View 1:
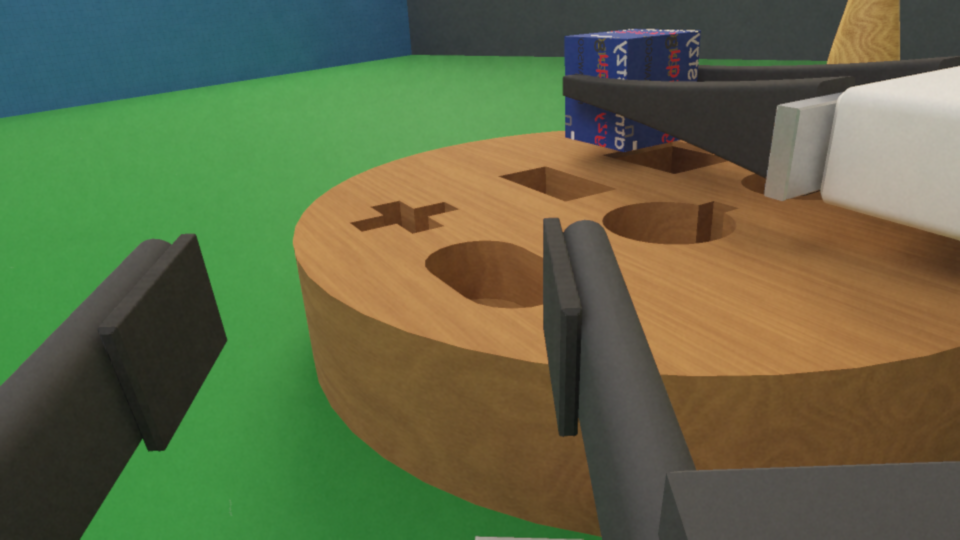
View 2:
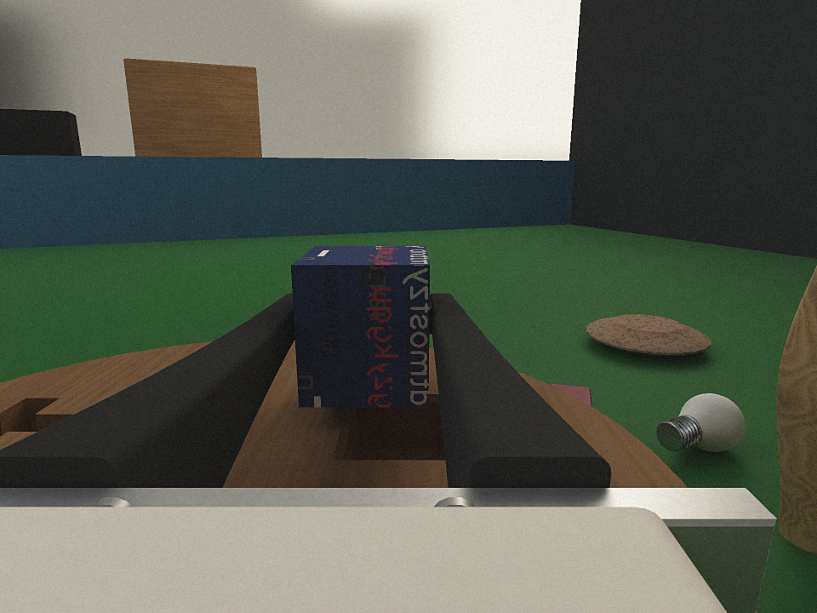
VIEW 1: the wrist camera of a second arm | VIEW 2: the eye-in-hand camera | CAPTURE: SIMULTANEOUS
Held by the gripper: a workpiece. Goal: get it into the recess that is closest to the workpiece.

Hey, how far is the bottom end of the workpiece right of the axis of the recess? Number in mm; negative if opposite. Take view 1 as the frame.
-18.5
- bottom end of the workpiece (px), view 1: x=627, y=137
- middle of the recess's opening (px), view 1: x=673, y=155
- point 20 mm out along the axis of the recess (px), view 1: x=676, y=105
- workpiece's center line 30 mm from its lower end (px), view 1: x=630, y=60
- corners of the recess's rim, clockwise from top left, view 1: x=608, y=155, x=672, y=141, x=741, y=155, x=674, y=172
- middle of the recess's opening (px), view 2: x=412, y=422
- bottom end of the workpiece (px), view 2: x=368, y=382
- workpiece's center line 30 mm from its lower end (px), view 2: x=366, y=287
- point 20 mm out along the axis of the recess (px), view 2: x=412, y=358
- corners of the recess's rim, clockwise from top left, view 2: x=355, y=396, x=468, y=396, x=484, y=456, x=341, y=455
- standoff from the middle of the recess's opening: 7.4 mm
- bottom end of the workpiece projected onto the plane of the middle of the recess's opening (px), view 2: x=368, y=404
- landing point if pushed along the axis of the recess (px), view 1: x=626, y=155
